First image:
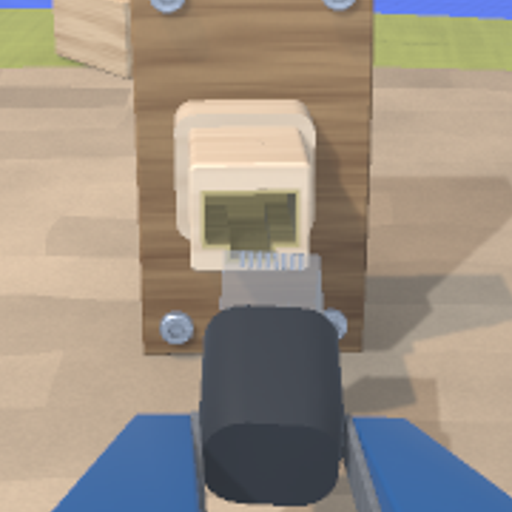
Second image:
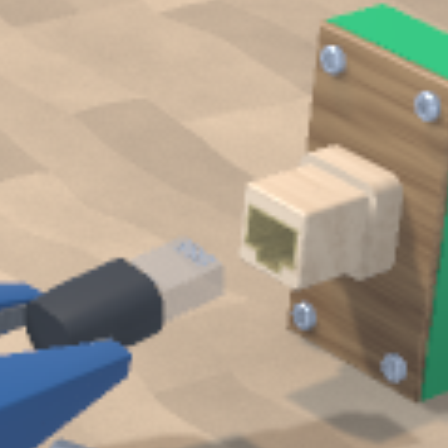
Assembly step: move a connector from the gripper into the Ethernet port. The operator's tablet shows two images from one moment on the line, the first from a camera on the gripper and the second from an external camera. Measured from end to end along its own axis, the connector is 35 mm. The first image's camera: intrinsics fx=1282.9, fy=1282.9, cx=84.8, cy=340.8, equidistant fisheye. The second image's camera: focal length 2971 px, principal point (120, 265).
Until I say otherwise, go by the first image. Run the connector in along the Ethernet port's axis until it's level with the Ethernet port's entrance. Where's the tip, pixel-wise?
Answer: (261, 219)

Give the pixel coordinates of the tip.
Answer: (269, 273)

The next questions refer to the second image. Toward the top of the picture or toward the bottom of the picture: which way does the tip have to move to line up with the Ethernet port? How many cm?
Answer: up, 0.09 cm

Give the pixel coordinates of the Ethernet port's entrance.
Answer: (271, 237)

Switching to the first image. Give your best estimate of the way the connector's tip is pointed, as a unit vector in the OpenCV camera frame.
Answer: [0.11, -0.59, 0.80]

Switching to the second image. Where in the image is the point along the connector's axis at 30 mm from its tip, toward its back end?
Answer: (71, 326)

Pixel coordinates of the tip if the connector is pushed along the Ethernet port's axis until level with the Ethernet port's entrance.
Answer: (276, 240)

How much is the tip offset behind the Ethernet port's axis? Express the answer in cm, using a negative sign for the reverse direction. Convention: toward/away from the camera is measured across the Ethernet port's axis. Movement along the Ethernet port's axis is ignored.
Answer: -0.12

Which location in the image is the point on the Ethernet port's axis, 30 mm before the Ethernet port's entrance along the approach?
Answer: (148, 277)

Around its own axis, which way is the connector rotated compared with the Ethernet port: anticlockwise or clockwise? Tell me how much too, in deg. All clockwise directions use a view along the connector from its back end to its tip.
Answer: clockwise, 3°

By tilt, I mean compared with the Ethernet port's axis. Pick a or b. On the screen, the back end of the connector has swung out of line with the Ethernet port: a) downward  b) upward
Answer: a

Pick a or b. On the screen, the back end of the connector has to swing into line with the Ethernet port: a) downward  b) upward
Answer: b

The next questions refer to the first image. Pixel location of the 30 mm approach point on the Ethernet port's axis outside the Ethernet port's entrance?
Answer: (263, 318)

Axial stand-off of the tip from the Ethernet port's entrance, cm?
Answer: 1.78 cm

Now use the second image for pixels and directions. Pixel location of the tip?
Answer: (205, 264)

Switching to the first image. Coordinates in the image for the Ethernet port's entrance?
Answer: (250, 219)

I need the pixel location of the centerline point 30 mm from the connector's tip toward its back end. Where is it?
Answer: (271, 433)

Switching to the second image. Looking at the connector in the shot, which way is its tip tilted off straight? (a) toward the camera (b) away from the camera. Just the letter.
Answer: a

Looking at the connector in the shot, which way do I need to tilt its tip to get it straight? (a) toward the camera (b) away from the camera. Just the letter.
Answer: b
